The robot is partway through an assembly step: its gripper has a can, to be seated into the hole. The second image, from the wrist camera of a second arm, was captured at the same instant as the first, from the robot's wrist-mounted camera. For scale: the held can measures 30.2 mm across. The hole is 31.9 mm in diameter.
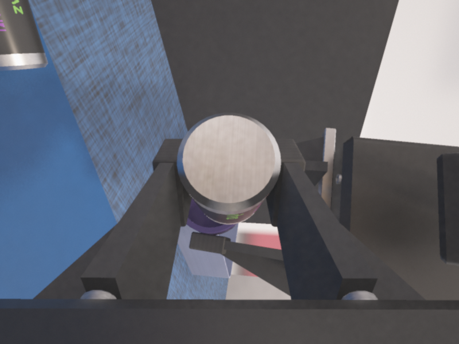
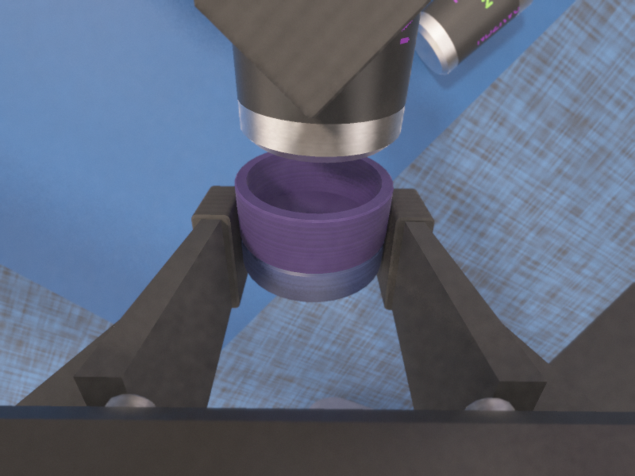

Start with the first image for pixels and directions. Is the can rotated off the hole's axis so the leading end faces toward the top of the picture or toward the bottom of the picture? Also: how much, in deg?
0°
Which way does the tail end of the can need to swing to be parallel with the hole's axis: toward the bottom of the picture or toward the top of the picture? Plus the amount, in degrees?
0°
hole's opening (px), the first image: (210, 195)
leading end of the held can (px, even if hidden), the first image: (228, 191)
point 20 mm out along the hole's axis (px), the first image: (207, 187)
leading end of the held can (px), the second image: (320, 133)
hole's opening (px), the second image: (314, 176)
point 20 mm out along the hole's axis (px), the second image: (316, 89)
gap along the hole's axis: 14 mm
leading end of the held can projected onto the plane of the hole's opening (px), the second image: (318, 196)
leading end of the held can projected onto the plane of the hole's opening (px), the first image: (228, 196)
